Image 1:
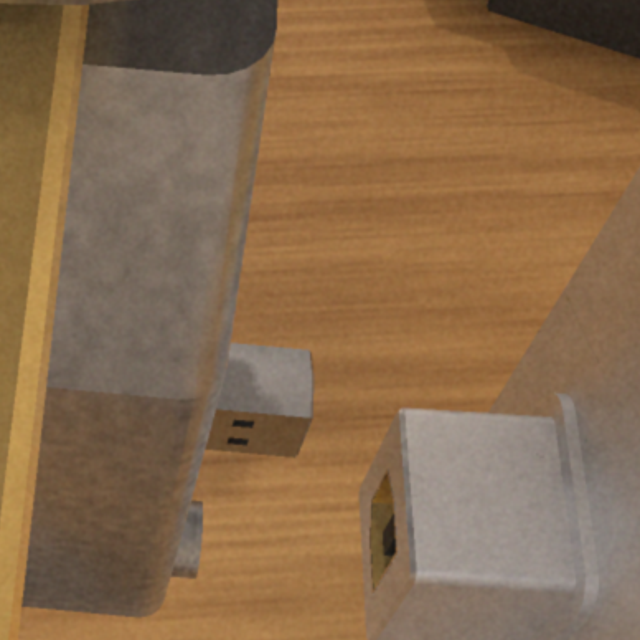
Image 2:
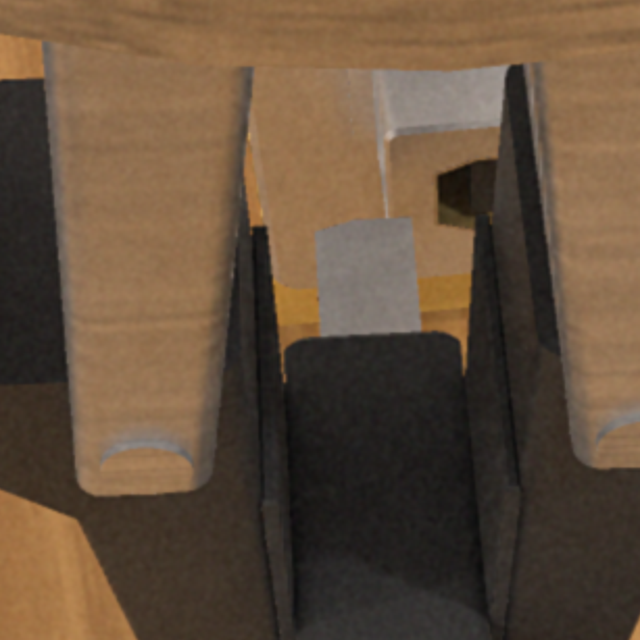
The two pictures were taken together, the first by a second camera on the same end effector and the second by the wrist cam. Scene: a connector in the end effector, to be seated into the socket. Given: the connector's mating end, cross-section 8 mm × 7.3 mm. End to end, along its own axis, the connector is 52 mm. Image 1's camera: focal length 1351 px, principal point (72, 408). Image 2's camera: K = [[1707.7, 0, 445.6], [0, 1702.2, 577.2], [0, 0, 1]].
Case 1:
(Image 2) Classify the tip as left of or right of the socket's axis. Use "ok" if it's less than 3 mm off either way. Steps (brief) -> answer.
Tip at (363, 250), socket at (486, 194)
Gap along the axis ≈ 6.9 mm
Pushed straight in, it lands at (355, 180)
Its miss has a component of 127.3 px left
Scale that way ≈ 12.53 px/mm
Offset = 127.3 / 12.53 = 10.2 mm
Final answer: left
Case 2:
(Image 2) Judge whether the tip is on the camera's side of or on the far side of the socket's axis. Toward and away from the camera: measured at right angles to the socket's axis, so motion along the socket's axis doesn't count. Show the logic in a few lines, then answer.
Image 2: tip at (363, 250), socket at (486, 194)
Image 1: tip at (306, 401), socket at (382, 529)
Let g be the gap along the axis, d the offset away from image 2's camera, and s the offset to the right in image 2
s ≈ -10.2 mm
In image 2 it looks 2.6 mm out along the axis: 0.78 g + 0.63 d + 0.03 s = 2.6
In image 1 it looks 7.1 mm out along the axis: 0.97 g + 0.2 d - 0.11 s = 7.1
Solving: g = 7.0 mm, d = -4.1 mm
Final answer: camera's side
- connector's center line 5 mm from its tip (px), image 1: (249, 396)
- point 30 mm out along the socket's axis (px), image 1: (37, 507)
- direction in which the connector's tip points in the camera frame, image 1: [1.00, 0.09, -0.02]
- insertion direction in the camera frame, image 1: [1.00, 0.06, 0.00]
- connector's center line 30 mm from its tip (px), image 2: (388, 597)
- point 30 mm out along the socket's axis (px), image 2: (537, 516)
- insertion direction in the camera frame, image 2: [-0.11, -0.89, 0.45]
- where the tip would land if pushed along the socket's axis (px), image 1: (383, 406)
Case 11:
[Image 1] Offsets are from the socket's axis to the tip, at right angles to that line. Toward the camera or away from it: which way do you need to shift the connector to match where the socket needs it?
Toward
